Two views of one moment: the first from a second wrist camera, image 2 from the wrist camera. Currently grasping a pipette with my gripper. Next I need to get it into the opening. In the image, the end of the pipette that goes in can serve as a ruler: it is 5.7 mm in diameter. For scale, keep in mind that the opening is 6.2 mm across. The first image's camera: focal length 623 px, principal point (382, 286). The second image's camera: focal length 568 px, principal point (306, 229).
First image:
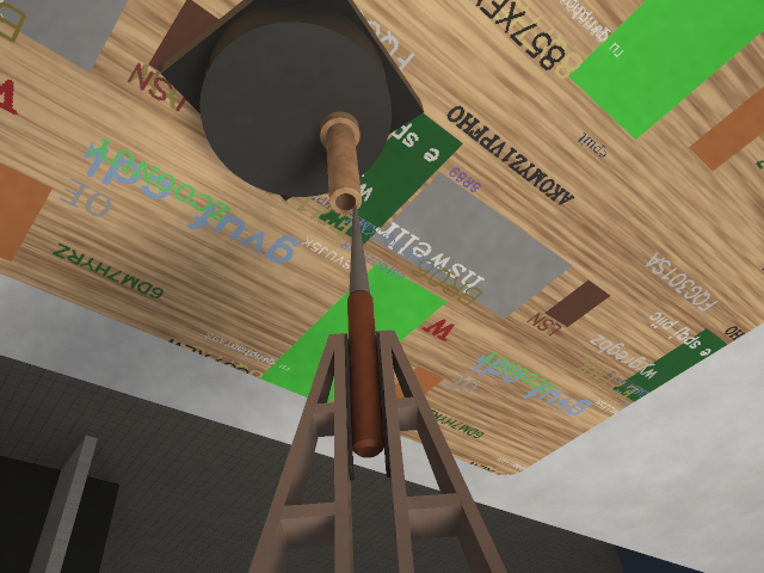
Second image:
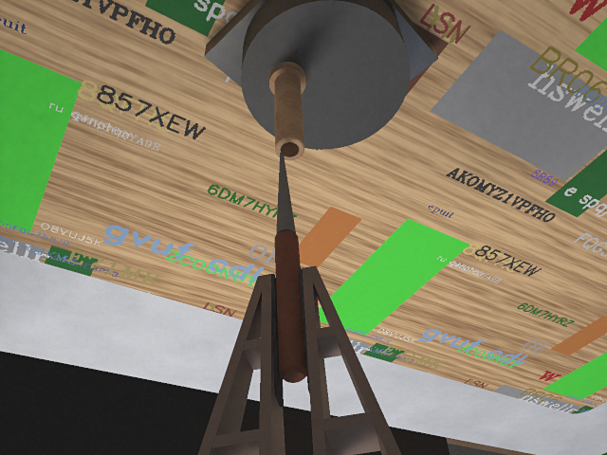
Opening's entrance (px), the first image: (345, 202)
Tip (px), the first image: (354, 206)
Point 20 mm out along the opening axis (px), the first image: (349, 243)
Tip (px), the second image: (281, 153)
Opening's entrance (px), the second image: (289, 149)
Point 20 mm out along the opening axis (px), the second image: (291, 190)
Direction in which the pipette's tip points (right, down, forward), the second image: [-0.06, -0.70, 0.71]
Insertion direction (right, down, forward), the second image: [-0.04, -0.72, 0.69]
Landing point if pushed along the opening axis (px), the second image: (281, 149)
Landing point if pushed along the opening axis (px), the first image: (354, 202)

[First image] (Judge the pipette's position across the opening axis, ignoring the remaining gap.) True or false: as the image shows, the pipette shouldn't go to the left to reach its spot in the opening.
False

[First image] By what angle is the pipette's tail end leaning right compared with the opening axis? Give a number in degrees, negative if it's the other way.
-2

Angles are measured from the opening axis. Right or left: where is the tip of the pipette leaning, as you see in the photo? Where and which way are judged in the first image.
right

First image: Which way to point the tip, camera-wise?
Away from the camera.

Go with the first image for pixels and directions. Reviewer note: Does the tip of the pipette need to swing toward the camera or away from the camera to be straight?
The tip needs to swing 2° away from the camera.

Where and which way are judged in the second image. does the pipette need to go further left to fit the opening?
no

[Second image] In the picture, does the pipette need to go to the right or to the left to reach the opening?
It needs to go to the right.
